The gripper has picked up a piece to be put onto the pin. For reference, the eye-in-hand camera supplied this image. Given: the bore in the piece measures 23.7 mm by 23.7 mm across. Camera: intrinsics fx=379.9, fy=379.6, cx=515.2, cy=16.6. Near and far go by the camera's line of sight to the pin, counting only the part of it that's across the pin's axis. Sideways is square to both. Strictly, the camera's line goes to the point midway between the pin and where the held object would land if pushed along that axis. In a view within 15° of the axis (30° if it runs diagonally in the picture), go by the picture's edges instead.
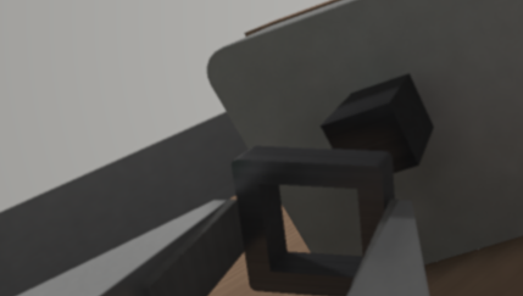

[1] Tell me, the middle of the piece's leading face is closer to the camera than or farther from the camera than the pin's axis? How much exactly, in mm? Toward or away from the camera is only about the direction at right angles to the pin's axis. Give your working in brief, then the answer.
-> Leading end at [327, 213], pin at [370, 146]
Gap along the axis ≈ 8.3 mm
Pushed straight on, it lands at [342, 190]
Its miss has a component of 52.6 px farther from the camera
Scale that way ≈ 3.23 px/mm
Offset = 52.6 / 3.23 = 16.3 mm
Final answer: Farther, 16.3 mm

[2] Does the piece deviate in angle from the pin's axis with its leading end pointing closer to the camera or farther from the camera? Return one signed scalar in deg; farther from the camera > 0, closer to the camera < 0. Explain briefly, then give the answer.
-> Leading end at [327, 213]
10 mm back along its center line: [302, 243]
If it were straight, that would be at [306, 246]
The difference has a component of 0.2 px closer to the camera
At about 3.62 px/mm, that's 0.2 / 3.62 = 0.1 mm
Its rear end leans asin(0.1 / 10) = 1° that way, so its leading end points farther from the camera
Final answer: 1

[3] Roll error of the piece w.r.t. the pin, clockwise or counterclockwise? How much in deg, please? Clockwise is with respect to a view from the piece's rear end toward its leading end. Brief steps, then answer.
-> Across its leading end, its midline runs from [260, 209] to [396, 217]
Matched to the pin, that would run from [266, 230] to [391, 195]
So it's rolled about 20° clockwise
Final answer: Clockwise, 20°

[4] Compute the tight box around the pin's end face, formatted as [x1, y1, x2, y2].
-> [319, 102, 419, 186]

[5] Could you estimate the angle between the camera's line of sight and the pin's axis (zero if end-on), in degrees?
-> 38°

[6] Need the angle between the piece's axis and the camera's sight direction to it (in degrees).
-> 47°

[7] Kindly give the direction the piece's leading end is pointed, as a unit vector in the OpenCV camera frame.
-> [0.08, -0.18, 0.98]
